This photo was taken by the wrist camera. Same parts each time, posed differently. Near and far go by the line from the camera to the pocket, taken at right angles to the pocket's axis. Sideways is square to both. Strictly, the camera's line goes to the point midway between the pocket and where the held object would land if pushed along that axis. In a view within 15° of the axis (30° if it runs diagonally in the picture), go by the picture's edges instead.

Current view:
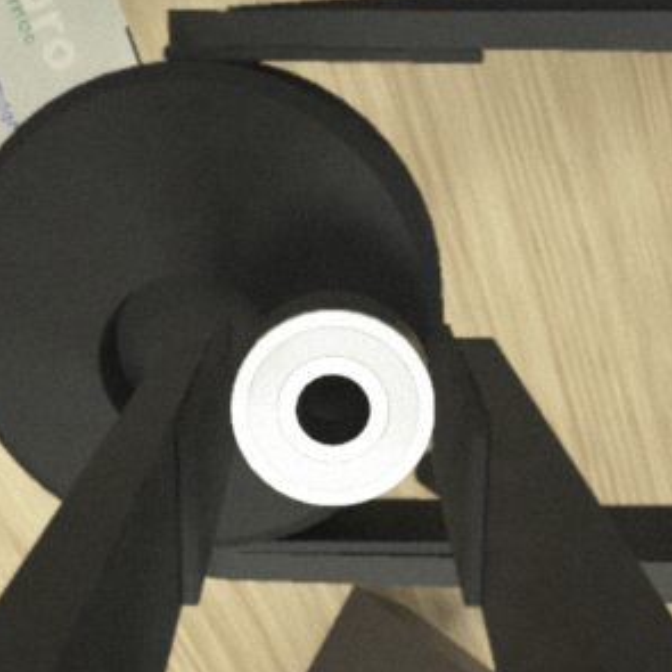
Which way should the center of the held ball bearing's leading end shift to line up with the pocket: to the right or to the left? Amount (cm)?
1.89 cm left

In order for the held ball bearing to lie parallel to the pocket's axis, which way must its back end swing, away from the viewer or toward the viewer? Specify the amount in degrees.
2 deg away

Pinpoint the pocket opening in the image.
[188, 364]

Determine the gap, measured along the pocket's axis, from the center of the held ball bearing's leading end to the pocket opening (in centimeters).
0.97

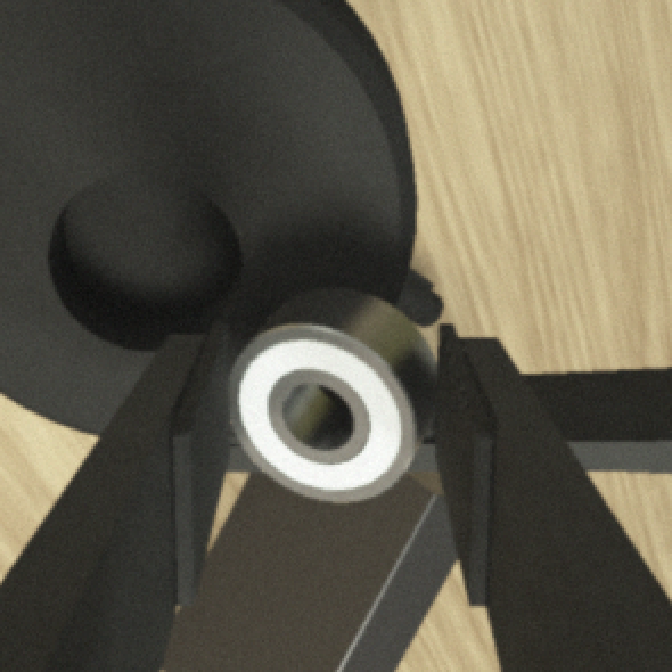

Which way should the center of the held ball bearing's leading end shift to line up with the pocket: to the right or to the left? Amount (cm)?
2.82 cm left

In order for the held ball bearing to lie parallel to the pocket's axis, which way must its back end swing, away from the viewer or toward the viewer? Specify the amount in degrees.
6 deg toward

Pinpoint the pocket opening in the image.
[146, 265]

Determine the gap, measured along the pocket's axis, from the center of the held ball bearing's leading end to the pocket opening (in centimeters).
0.70
